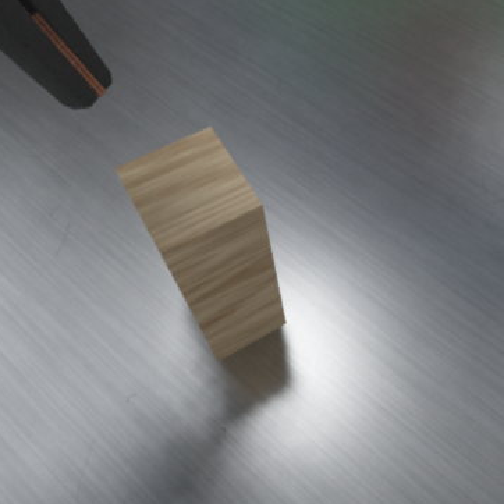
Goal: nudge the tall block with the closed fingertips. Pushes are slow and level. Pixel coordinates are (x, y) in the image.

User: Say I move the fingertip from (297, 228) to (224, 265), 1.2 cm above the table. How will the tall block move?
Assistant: It slides, and turns counterclockwise by about 35° (seen from above).
